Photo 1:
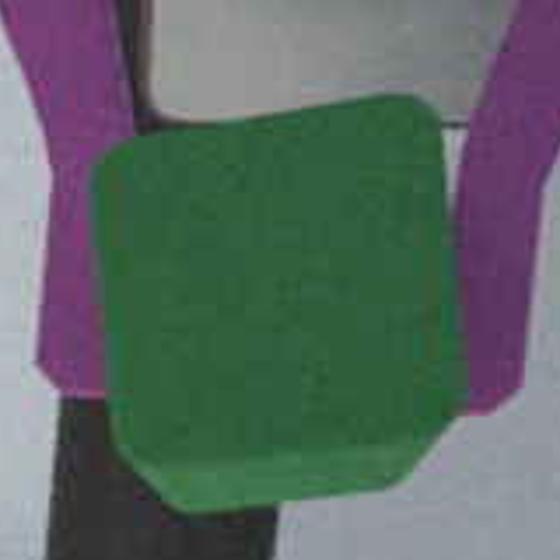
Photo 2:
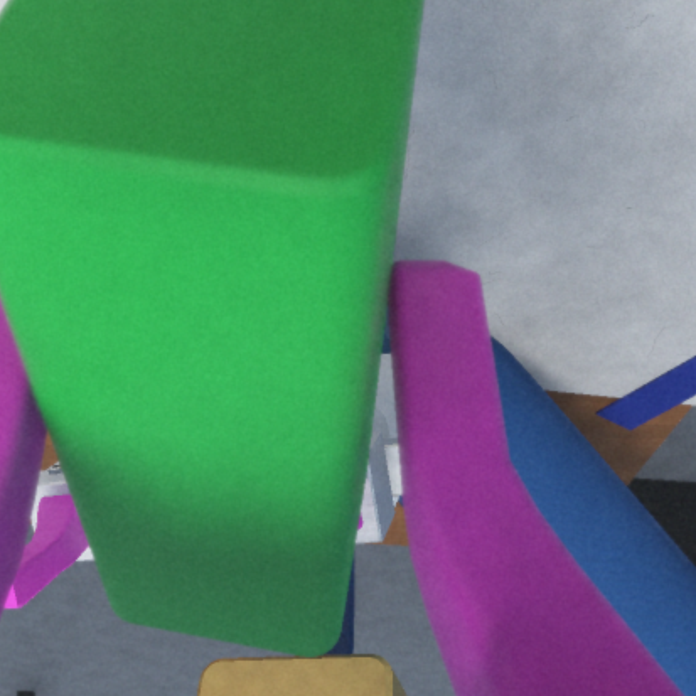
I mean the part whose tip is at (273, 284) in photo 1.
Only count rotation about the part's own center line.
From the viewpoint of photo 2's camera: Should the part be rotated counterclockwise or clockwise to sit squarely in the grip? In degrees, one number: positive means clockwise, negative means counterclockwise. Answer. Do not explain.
-11
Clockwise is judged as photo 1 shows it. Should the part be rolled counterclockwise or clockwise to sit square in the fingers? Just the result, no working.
clockwise
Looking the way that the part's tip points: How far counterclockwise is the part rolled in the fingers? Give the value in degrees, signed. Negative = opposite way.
-11
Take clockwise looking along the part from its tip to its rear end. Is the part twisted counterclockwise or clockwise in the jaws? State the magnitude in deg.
counterclockwise, 11°
